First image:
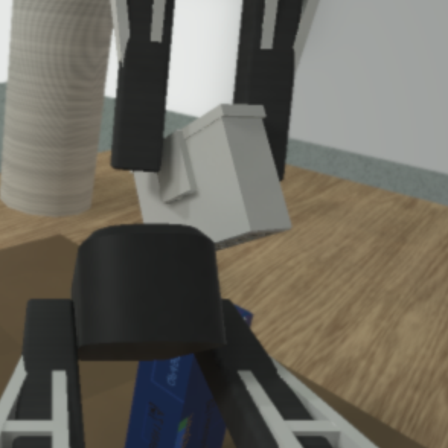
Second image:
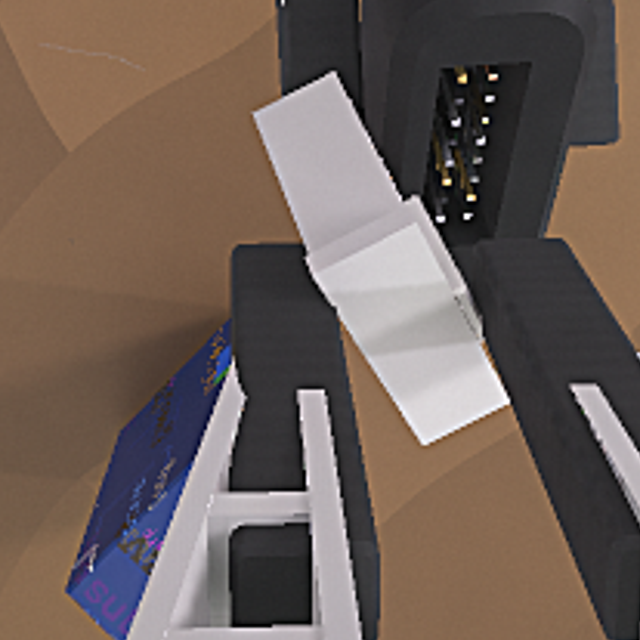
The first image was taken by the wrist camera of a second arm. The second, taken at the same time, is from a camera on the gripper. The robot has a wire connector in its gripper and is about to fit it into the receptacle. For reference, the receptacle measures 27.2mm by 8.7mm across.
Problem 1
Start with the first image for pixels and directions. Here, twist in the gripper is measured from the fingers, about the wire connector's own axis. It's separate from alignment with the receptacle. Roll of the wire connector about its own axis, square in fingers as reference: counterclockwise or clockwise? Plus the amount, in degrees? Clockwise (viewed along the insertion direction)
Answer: Counterclockwise, 23 degrees

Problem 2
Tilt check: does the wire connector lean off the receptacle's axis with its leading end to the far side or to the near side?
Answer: Far side

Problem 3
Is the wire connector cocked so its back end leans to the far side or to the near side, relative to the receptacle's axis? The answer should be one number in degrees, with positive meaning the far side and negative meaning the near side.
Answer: -7

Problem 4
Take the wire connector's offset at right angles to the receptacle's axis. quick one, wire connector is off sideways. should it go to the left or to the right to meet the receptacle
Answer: to the left

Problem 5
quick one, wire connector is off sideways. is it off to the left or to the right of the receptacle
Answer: to the right

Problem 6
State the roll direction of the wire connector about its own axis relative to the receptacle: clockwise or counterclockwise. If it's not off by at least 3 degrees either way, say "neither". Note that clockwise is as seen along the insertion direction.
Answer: Counterclockwise

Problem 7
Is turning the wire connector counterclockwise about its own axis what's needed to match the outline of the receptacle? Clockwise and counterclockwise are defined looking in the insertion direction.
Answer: No
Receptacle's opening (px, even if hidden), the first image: (138, 255)
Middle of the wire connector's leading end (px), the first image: (214, 248)
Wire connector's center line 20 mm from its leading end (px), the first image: (189, 141)
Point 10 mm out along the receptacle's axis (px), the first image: (135, 201)
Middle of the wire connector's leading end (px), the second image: (342, 178)
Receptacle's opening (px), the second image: (469, 162)
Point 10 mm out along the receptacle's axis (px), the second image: (495, 242)
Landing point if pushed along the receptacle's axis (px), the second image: (340, 169)
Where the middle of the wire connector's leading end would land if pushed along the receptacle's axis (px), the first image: (215, 255)

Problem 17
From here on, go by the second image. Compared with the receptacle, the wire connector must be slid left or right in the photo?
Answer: Right

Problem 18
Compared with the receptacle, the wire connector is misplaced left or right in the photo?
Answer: Left
